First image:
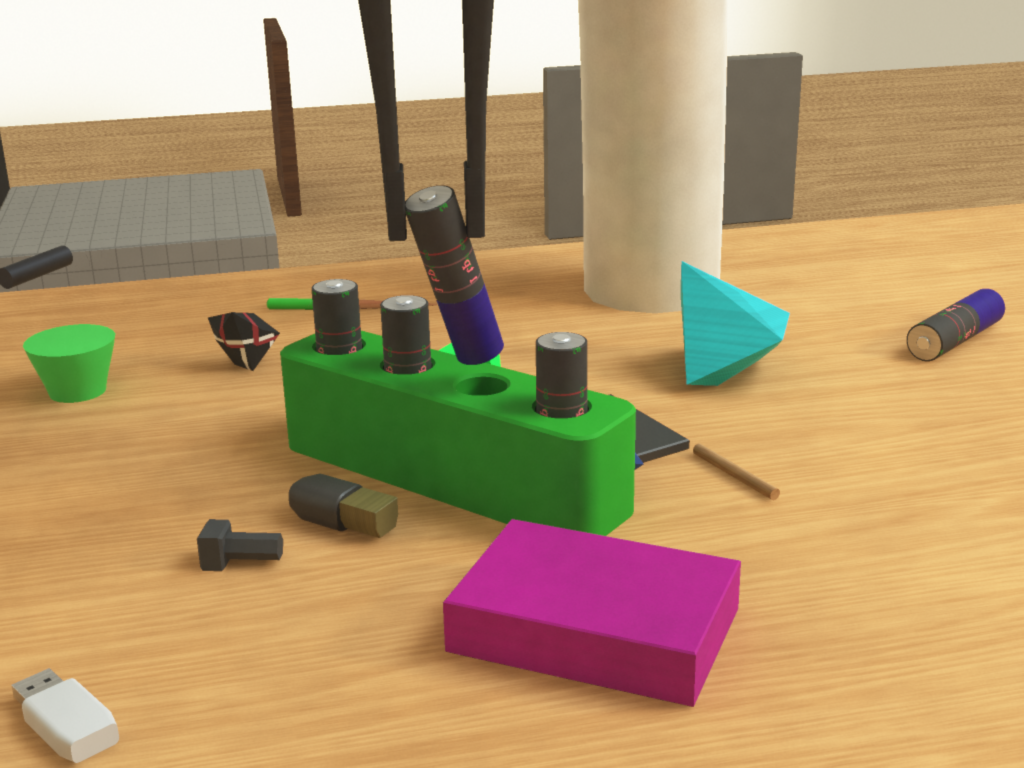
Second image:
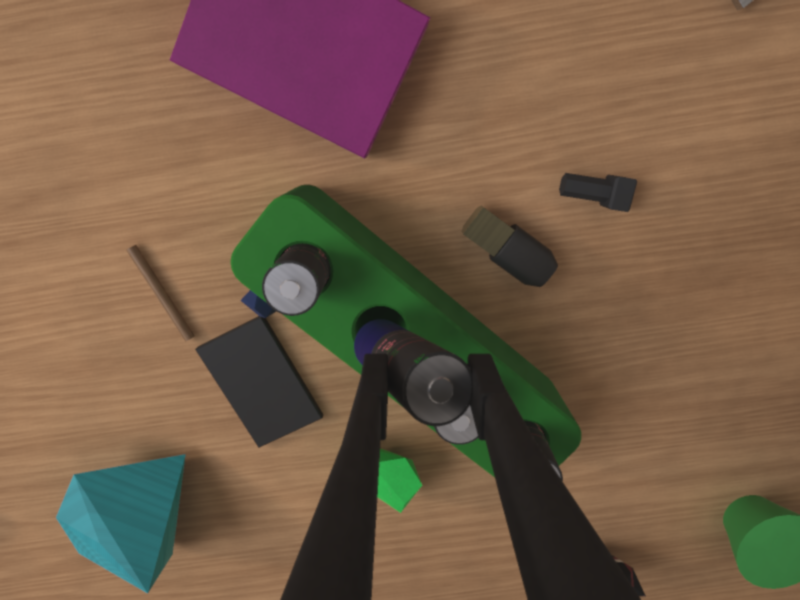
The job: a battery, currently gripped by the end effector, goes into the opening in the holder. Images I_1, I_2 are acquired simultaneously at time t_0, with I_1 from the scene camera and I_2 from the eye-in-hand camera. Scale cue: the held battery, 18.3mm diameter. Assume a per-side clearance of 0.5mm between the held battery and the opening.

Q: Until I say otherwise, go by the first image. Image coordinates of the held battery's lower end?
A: [480, 350]
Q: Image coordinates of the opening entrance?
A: [481, 384]
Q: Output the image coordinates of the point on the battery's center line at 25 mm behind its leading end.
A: [461, 295]
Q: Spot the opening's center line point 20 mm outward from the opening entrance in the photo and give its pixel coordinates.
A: [480, 333]
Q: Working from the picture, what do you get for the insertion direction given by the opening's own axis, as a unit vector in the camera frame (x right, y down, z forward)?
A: [0.02, 0.92, 0.39]
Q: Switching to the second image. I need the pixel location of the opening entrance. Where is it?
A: [380, 331]
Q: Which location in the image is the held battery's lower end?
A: [379, 345]
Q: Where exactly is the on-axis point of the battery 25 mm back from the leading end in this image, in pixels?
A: [397, 358]
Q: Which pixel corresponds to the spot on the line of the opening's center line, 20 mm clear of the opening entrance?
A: [378, 351]
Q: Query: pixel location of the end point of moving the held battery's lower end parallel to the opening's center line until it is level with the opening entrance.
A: [380, 332]
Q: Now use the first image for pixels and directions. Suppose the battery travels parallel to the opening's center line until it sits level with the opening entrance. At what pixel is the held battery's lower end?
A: [481, 383]
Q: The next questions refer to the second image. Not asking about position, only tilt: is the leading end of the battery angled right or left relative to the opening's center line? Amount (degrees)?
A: 14° left
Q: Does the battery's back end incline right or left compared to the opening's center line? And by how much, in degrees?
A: 14° right
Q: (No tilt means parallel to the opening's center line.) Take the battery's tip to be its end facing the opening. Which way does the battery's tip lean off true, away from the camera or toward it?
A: Away
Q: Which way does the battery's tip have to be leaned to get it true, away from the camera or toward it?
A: Toward
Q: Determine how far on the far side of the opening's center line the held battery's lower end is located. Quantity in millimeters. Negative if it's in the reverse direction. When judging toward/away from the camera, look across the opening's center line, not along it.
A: 0.3
